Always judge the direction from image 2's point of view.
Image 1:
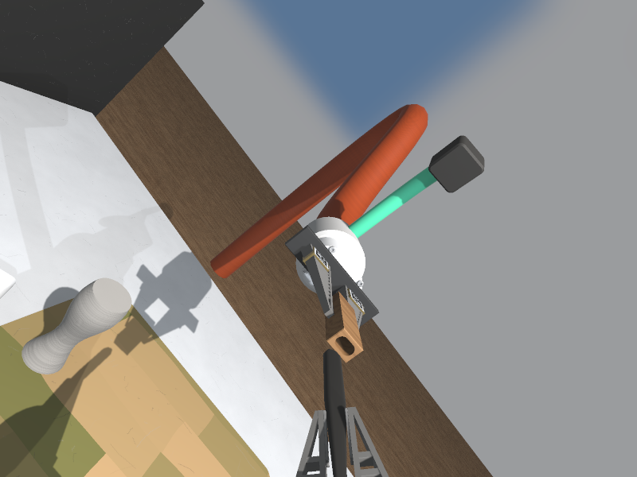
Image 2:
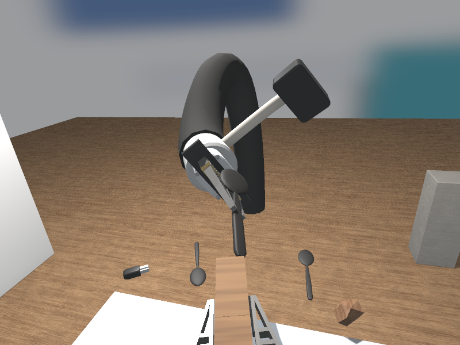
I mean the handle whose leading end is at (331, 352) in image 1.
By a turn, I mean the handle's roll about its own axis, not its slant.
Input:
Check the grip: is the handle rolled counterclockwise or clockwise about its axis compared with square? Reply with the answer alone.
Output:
Counterclockwise

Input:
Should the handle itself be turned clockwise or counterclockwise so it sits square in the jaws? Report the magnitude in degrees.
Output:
Clockwise, 26°
